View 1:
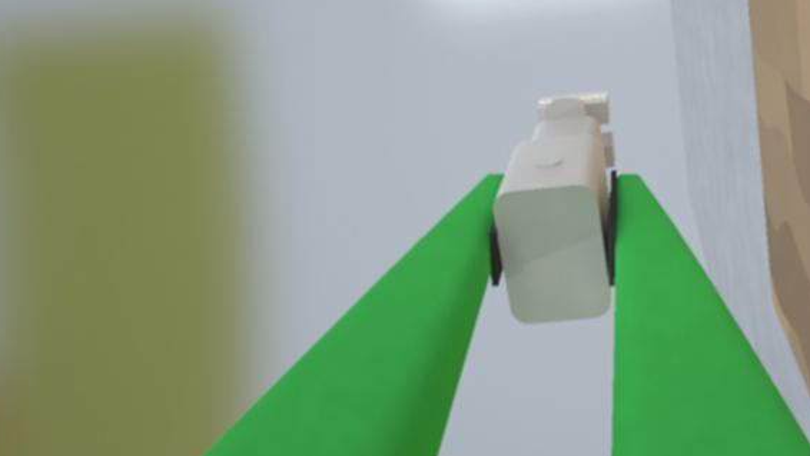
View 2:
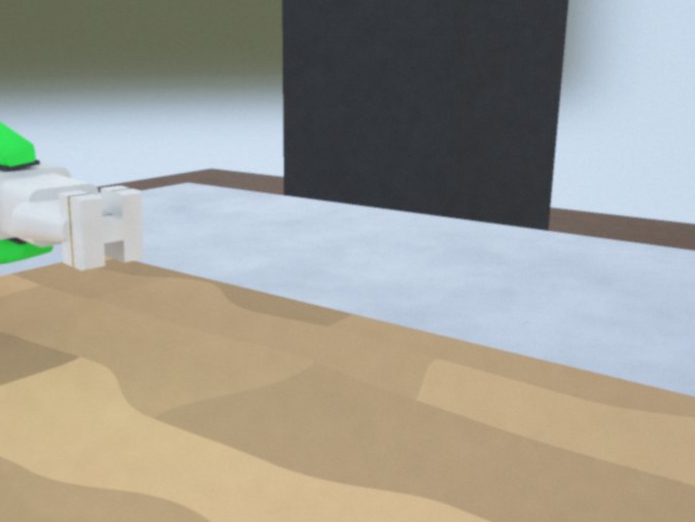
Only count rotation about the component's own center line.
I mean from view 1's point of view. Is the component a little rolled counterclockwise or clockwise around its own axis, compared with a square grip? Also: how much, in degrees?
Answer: 7° counterclockwise
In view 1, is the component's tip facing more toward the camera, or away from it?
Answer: away
